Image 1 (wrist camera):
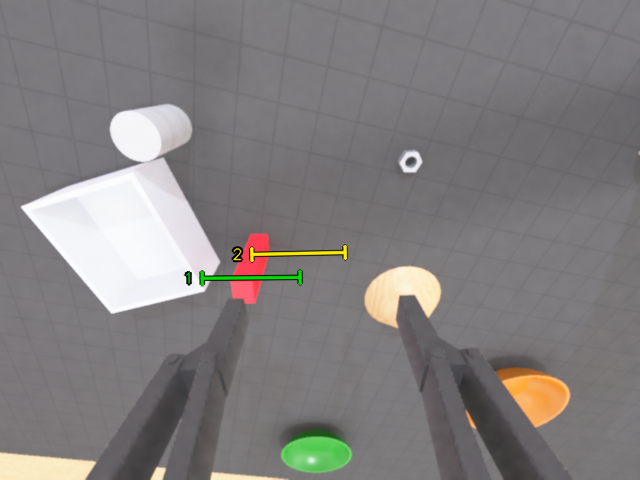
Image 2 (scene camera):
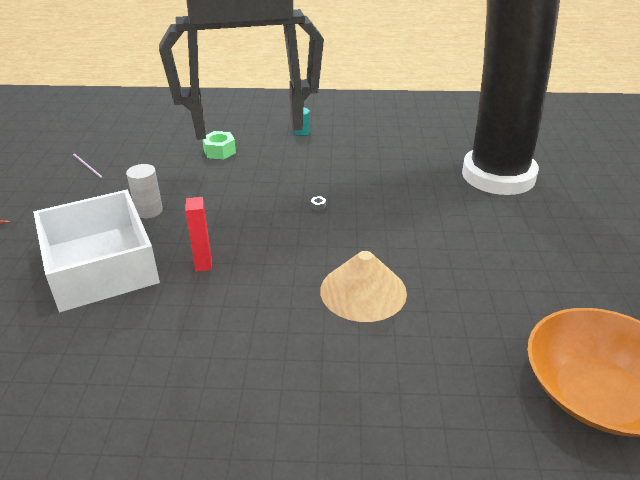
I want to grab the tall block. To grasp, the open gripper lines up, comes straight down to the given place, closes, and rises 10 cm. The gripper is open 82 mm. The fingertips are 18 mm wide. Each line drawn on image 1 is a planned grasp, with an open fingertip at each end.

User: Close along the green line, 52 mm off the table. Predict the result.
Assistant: It's held firmly, and lifts cleanly.

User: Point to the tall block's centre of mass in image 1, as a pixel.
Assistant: (252, 264)
